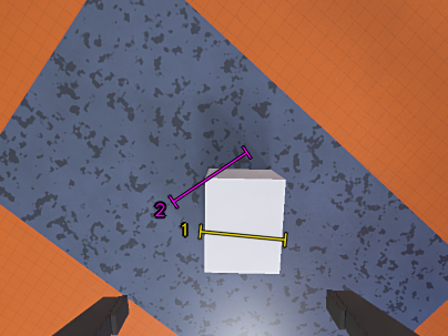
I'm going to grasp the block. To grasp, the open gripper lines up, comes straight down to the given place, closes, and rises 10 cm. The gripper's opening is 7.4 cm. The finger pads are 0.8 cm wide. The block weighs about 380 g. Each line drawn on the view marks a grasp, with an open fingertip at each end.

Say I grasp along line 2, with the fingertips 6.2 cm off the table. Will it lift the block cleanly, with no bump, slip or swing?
No.
